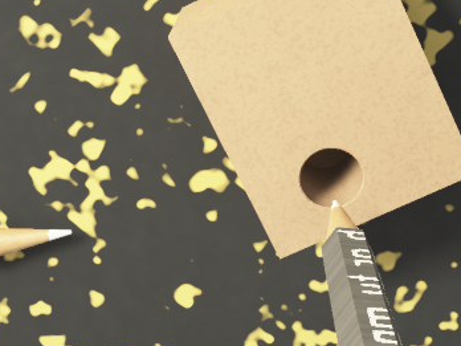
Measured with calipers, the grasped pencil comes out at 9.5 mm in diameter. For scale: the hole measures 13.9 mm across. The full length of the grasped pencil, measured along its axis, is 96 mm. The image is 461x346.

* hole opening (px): (331, 178)
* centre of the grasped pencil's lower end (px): (335, 202)
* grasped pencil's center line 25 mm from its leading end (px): (348, 255)
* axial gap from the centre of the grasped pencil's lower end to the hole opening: 10 mm
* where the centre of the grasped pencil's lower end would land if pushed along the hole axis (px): (330, 182)
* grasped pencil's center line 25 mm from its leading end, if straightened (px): (347, 261)
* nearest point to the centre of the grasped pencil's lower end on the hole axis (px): (335, 198)

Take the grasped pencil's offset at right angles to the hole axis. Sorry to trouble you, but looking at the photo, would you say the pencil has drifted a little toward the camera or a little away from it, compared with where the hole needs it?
away

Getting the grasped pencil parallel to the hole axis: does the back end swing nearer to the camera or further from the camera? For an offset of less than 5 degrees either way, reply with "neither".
neither

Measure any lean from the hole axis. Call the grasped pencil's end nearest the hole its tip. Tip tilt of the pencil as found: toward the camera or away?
As found, the tip is tilted 2° away from the camera.
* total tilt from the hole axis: 3 degrees
